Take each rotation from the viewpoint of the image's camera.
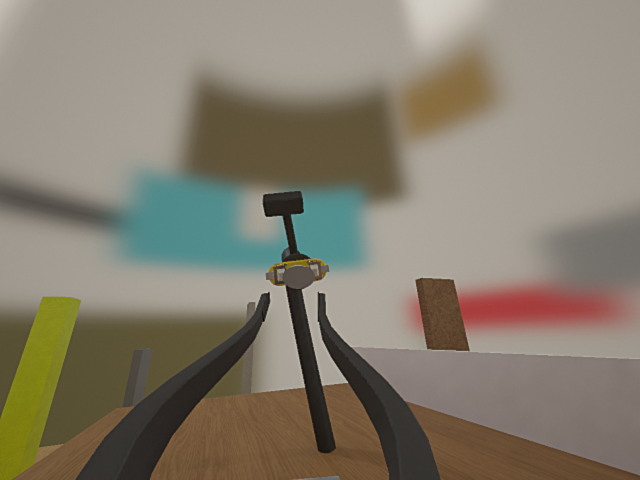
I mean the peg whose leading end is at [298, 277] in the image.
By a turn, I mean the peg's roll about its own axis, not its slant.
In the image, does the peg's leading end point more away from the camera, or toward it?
toward

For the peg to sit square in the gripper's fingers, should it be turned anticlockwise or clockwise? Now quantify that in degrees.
6° anticlockwise
